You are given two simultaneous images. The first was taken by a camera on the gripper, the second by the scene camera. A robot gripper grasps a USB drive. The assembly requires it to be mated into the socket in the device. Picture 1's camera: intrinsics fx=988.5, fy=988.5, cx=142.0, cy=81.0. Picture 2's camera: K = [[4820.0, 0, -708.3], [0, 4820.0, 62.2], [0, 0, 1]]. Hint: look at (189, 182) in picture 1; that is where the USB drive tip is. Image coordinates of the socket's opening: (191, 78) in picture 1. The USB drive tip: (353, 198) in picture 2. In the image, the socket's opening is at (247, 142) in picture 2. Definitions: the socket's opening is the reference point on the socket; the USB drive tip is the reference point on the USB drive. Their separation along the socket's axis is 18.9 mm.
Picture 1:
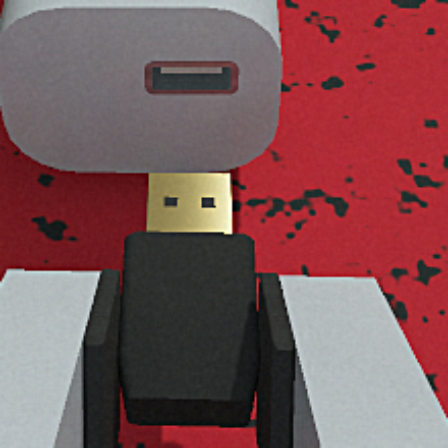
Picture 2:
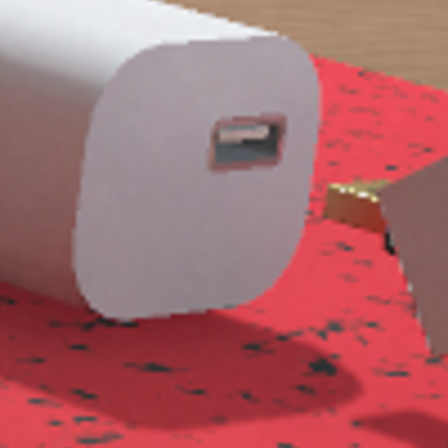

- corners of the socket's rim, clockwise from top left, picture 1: (151, 66), (231, 66), (230, 89), (152, 89)
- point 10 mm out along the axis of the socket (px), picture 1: (190, 124)
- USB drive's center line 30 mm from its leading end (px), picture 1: (188, 365)
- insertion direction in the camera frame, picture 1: [0.04, -0.69, 0.72]
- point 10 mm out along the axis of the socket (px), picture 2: (305, 160)
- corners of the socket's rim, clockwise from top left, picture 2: (218, 127), (281, 121), (276, 158), (213, 164)
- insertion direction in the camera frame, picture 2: [-0.60, -0.22, 0.77]
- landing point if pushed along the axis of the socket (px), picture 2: (243, 164)
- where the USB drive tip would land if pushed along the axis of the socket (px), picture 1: (190, 91)
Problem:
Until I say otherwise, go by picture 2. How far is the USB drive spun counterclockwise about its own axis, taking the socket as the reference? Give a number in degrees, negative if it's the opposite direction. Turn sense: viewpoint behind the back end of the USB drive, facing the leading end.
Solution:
-1
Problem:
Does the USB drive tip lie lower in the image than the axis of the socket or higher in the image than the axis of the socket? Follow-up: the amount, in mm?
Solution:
lower, 2.9 mm
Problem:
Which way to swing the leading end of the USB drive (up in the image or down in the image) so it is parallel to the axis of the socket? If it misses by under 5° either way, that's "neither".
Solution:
neither
